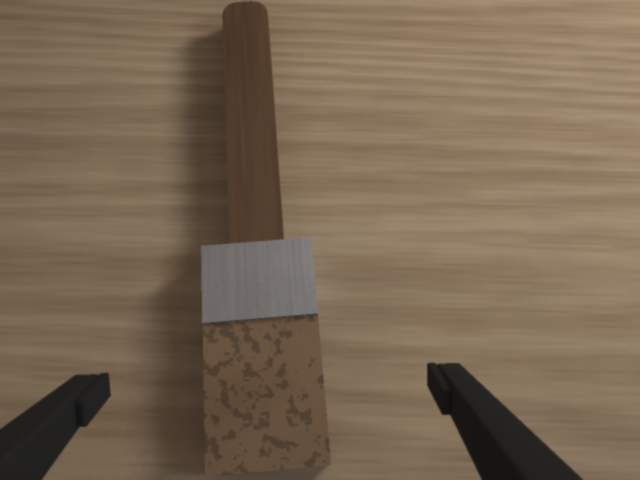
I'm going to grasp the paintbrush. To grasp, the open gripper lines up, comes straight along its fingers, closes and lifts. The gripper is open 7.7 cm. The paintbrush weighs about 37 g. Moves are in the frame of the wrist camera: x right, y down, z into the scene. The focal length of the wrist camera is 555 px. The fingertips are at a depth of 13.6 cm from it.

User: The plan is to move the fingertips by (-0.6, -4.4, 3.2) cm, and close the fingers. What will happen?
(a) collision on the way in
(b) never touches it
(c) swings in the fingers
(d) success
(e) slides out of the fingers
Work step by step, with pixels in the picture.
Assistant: Open fingertips: (130, 210) and (385, 204)
Their height above the table: 3.3 cm
Way in: clear.
Between the pads: nothing. They close 2.2 cm short of it.
Answer: b
